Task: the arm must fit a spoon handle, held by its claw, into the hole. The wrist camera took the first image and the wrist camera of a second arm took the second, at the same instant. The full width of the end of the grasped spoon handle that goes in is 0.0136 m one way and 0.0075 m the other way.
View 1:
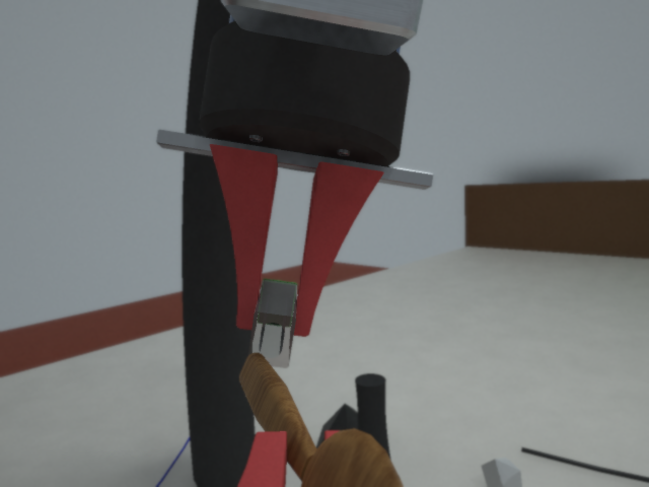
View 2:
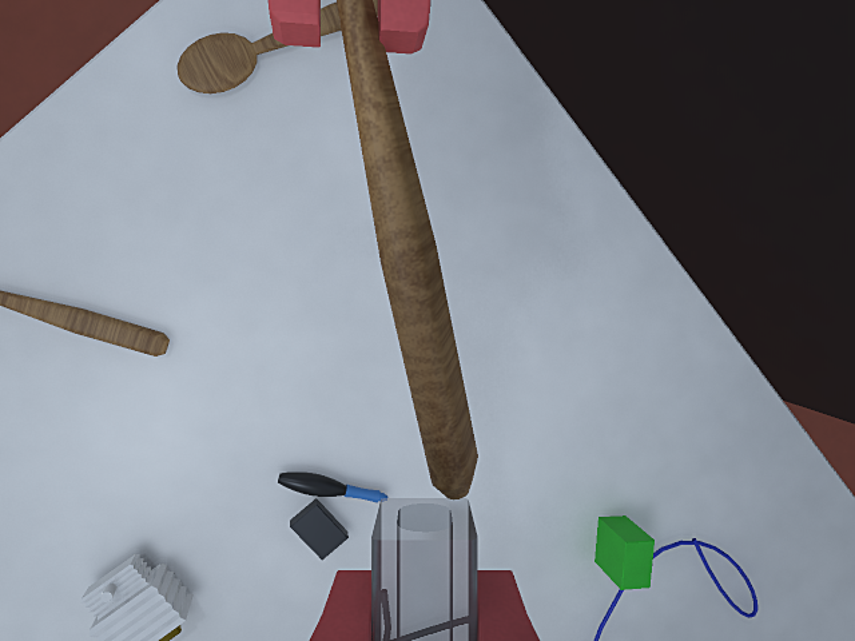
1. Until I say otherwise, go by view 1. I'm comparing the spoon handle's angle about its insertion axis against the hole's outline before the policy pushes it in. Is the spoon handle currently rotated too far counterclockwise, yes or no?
No.

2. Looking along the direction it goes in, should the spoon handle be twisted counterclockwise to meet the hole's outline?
Yes.

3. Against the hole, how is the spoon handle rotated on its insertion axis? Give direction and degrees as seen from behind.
Clockwise 18°

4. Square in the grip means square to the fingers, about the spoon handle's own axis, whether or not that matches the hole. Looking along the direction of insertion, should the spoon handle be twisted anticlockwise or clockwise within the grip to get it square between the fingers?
anticlockwise

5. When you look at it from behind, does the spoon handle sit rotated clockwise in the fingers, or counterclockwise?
clockwise

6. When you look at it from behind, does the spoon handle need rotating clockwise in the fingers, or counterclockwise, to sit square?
counterclockwise

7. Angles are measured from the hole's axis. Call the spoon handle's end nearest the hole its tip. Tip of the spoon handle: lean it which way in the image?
Right

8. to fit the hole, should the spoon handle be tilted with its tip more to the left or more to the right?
right

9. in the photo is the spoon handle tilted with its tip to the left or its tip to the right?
left

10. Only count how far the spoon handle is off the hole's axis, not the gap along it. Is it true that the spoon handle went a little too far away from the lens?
Yes

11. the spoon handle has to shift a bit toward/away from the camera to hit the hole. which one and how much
toward, 11.6 mm

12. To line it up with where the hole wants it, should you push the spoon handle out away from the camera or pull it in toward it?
Pull in

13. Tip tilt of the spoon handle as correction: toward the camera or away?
As correction, the tip should be tilted 19° toward the camera.

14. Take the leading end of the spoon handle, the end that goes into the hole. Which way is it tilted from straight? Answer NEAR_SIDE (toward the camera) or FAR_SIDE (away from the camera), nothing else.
FAR_SIDE

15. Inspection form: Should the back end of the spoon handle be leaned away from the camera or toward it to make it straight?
The back end should be leaned 19° away from the camera.

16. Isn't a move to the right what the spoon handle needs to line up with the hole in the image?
Yes

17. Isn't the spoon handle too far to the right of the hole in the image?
No

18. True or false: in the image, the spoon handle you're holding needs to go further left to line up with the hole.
False
